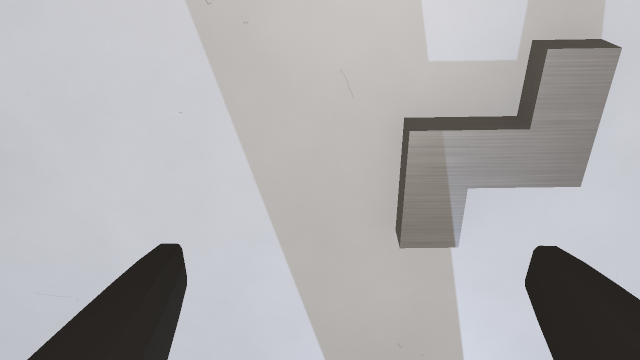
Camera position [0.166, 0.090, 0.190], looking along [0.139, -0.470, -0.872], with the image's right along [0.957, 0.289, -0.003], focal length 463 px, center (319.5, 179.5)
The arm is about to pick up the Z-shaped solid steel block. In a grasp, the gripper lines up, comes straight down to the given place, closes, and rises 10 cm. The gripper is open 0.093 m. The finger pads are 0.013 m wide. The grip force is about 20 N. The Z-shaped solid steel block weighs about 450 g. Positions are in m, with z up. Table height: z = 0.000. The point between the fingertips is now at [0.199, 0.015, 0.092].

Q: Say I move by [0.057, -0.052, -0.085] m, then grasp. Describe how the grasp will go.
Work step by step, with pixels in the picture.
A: Open fingertips: [327, 258] and [513, 259]
Their height above the table: 0.007 m
Way in: clear.
Between the pads: nothing. They close 0.005 m to the side of it.
Answer: The fingers miss it, and close on air.

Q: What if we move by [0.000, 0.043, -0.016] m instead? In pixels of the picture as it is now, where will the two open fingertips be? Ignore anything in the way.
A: [226, 95] and [589, 97]

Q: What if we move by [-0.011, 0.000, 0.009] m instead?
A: [129, 277] and [503, 279]
